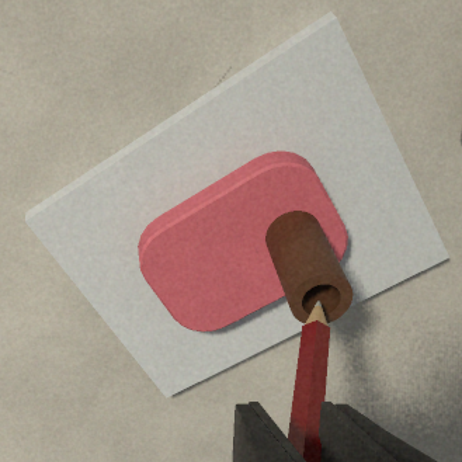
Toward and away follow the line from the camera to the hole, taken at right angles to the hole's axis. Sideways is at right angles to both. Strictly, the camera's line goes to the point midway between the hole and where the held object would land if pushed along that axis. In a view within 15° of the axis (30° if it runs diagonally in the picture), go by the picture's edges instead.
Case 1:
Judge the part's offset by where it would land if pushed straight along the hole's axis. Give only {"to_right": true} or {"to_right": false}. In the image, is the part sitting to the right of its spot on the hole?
{"to_right": false}
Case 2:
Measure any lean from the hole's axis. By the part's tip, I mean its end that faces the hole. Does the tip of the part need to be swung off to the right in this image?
No.
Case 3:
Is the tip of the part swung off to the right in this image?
Yes.
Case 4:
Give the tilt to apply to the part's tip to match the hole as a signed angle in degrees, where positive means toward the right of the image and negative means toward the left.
-12°
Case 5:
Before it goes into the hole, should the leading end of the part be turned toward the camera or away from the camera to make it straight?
toward
